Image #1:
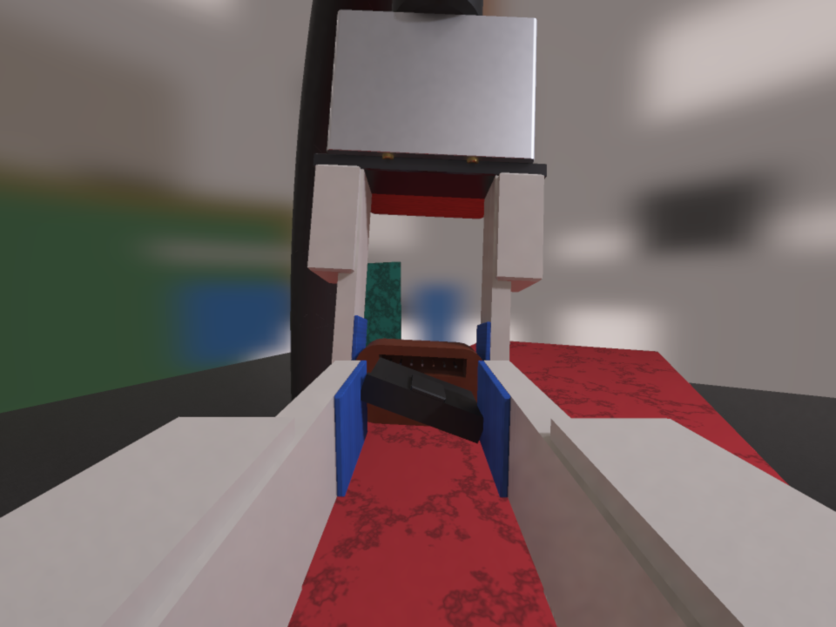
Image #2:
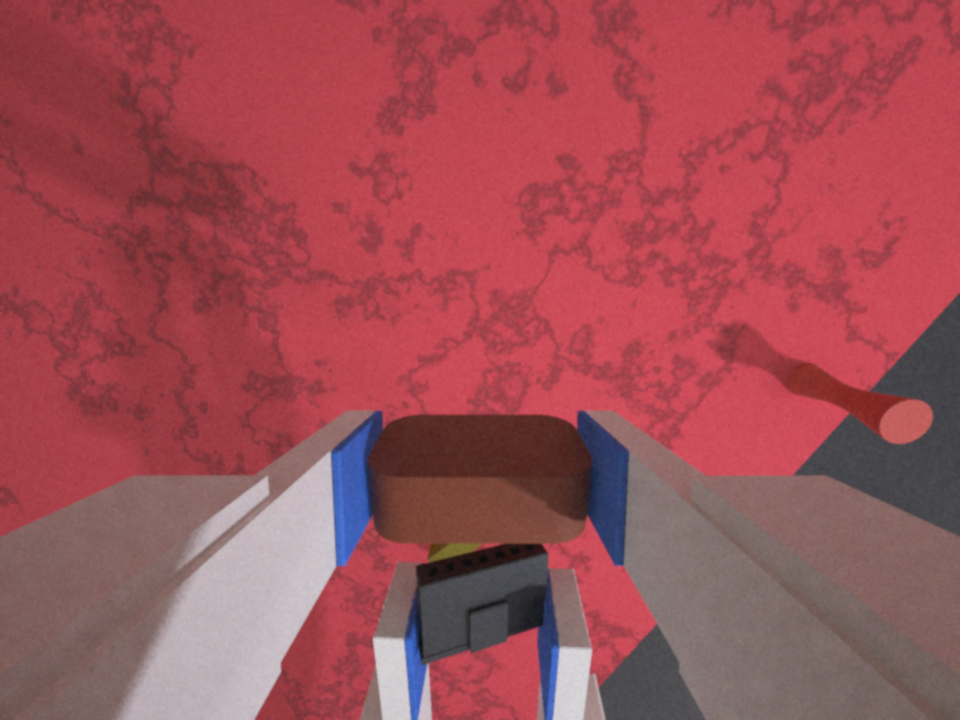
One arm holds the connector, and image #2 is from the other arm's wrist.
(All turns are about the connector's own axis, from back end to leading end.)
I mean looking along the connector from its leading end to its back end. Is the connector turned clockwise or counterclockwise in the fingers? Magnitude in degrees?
Counterclockwise, 21 degrees
